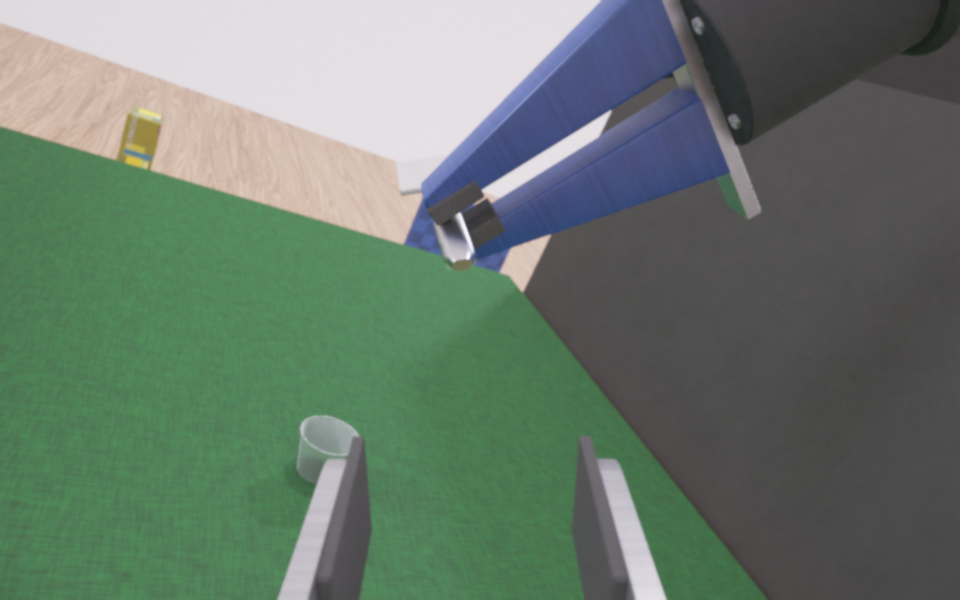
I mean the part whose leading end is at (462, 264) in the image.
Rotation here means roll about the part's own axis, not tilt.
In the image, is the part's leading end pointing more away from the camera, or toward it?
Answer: toward
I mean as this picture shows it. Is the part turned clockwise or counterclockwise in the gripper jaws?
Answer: clockwise
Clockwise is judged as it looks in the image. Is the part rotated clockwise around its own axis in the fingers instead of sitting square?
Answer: yes
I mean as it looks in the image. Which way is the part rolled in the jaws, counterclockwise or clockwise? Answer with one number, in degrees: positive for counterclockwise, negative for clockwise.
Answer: -24
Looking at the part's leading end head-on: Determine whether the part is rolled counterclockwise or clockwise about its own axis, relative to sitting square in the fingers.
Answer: clockwise
